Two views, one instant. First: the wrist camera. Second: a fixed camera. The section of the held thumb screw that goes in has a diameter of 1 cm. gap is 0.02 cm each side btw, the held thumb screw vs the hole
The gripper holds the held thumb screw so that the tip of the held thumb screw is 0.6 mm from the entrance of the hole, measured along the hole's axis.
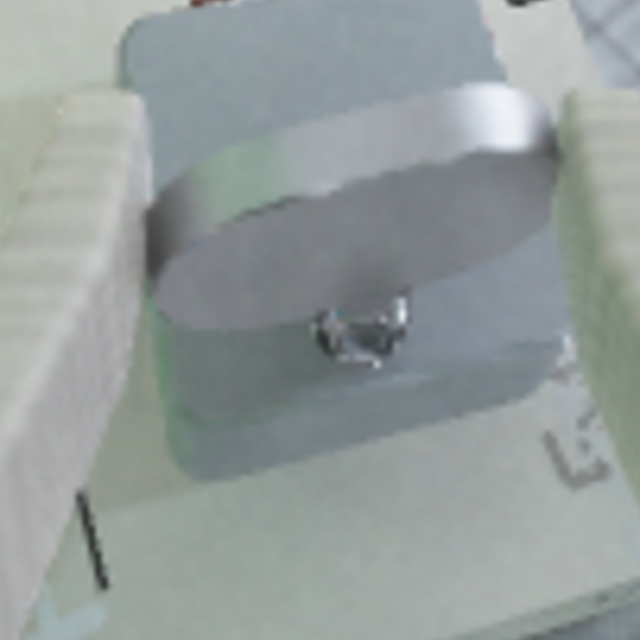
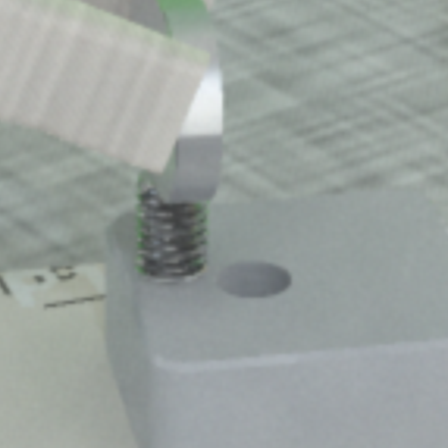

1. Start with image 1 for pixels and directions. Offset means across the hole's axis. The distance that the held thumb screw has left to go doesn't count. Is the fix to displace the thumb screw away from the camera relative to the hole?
Yes
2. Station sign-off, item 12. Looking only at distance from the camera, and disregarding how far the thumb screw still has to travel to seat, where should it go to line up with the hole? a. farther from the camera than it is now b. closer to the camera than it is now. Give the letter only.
a
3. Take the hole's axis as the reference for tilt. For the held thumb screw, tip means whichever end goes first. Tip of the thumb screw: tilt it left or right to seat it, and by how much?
Left by 6°
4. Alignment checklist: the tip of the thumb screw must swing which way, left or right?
left
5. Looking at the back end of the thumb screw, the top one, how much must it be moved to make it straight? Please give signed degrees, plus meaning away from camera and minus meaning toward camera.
+2°
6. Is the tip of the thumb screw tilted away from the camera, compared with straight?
Yes
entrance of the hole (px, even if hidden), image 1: (365, 216)
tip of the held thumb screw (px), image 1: (359, 319)
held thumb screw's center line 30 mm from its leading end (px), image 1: (361, 194)
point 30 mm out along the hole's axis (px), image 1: (401, 80)
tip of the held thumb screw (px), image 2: (172, 270)
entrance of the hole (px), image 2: (253, 279)
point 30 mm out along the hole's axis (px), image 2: (256, 76)
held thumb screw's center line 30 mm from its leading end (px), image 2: (174, 58)
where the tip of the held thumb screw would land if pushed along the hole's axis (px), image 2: (172, 274)
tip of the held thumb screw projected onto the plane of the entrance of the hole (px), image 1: (359, 321)
